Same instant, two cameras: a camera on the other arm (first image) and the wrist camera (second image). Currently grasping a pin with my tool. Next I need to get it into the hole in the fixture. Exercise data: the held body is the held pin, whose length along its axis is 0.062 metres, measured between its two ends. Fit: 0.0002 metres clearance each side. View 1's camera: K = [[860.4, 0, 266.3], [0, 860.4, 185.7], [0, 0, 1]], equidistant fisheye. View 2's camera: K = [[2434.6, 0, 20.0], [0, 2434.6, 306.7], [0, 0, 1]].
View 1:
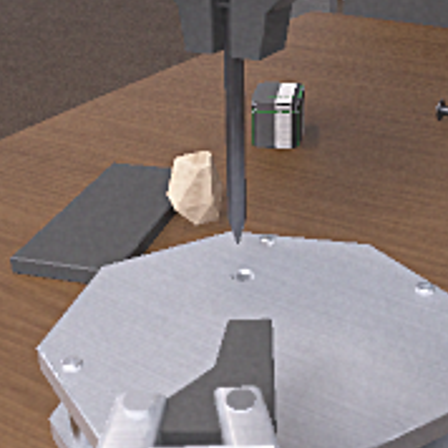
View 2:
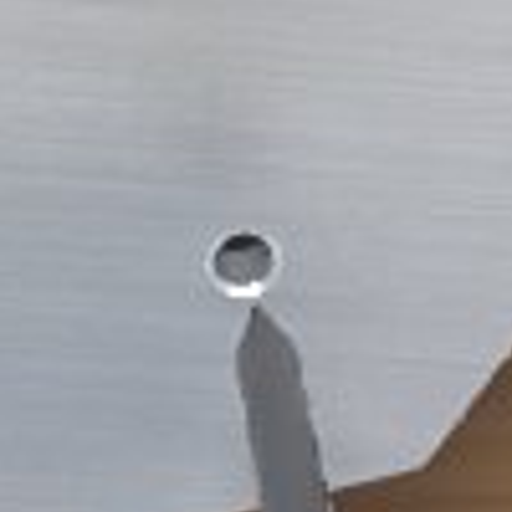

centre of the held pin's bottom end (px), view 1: [237, 243]
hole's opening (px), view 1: [242, 275]
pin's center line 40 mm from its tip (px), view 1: [234, 90]
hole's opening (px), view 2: [244, 264]
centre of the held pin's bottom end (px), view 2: [256, 307]
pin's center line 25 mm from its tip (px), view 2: [295, 501]
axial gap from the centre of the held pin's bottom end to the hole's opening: 11 mm
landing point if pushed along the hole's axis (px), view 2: [243, 238]
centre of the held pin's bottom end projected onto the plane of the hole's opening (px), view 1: [238, 279]

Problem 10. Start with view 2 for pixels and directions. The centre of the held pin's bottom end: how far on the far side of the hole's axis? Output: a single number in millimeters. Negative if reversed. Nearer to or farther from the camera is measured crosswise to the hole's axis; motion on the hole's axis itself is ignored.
-2

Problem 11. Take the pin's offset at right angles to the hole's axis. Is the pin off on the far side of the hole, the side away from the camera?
No

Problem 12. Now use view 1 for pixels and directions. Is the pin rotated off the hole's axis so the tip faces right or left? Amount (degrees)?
left, 0.1°
